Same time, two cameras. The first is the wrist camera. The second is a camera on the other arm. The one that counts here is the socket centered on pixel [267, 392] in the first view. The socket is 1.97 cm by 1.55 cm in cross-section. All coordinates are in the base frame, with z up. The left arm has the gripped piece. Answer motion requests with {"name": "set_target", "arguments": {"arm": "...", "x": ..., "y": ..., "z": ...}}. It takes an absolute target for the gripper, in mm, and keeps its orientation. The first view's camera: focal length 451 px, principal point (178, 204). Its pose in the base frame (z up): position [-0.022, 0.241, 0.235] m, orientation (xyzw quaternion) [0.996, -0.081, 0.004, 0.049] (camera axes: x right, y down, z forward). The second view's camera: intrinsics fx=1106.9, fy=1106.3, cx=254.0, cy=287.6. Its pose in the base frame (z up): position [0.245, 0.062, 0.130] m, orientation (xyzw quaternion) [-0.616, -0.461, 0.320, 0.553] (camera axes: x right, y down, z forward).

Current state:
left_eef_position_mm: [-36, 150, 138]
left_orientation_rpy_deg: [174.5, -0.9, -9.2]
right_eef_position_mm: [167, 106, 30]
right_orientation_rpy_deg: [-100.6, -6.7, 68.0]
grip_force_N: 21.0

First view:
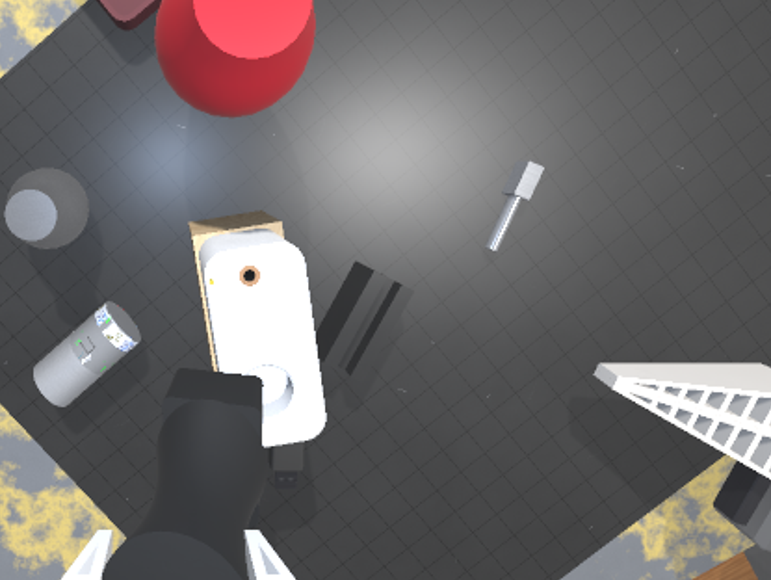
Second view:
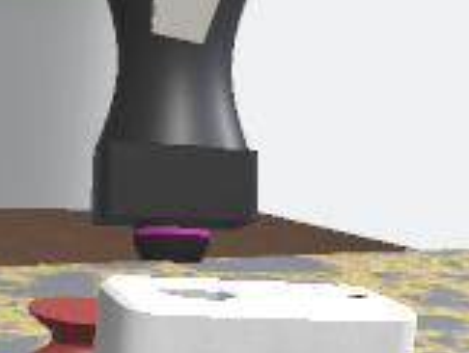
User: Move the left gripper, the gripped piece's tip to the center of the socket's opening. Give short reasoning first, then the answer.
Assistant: Now at [-36, 150, 138]
Move by [17, 1, -4]
x: -36 + 17 = -19
y: 150 + 1 = 151
z: 138 - 4 = 134
So: {"name": "set_target", "arguments": {"arm": "left", "x": -19, "y": 151, "z": 134}}

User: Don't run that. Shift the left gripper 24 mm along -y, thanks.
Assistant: {"name": "set_target", "arguments": {"arm": "left", "x": -36, "y": 126, "z": 138}}
